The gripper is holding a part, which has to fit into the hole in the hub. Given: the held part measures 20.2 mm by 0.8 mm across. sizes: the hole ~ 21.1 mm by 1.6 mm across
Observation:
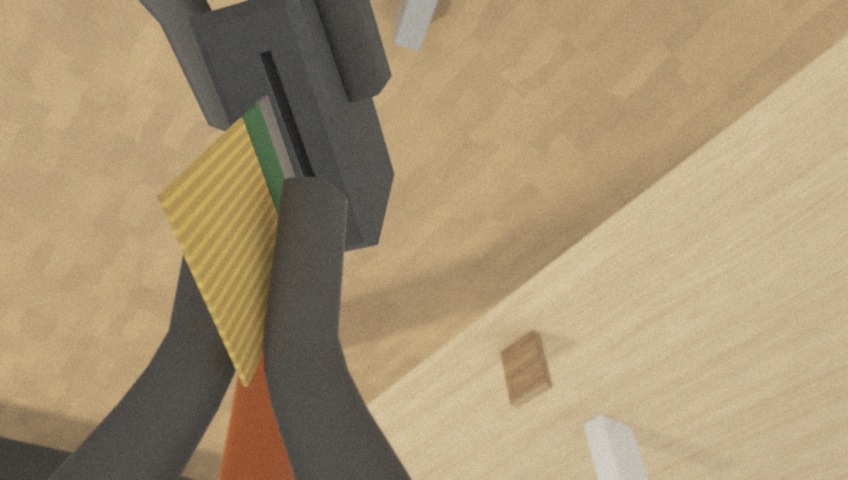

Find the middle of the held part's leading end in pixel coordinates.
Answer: (290, 169)
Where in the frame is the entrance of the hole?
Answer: (291, 127)
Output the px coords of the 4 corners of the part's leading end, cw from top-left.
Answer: (262, 97), (268, 96), (314, 234), (309, 234)
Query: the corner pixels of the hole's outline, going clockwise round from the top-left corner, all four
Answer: (258, 54), (269, 51), (320, 194), (310, 196)
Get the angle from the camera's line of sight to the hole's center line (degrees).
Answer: 21.2
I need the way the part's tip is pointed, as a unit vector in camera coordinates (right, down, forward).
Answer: [0.04, -0.47, 0.88]
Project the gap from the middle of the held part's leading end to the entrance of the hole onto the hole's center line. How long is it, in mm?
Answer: 6.2 mm
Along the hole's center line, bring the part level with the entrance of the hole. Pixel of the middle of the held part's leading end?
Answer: (300, 154)
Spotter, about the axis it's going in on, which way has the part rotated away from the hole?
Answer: Clockwise
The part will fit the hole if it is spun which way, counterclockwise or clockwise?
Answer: counterclockwise
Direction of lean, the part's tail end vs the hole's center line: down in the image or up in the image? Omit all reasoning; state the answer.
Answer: Down
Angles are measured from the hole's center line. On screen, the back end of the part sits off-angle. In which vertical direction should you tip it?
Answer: Up
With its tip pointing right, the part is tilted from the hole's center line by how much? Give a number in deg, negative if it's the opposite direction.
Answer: +0.2
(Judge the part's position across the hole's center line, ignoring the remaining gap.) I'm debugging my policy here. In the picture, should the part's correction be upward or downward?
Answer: Upward
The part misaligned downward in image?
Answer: Yes
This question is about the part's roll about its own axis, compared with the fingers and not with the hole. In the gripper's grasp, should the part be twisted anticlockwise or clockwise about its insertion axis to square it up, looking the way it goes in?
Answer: Clockwise
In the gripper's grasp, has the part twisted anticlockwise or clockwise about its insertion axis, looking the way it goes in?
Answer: Anticlockwise
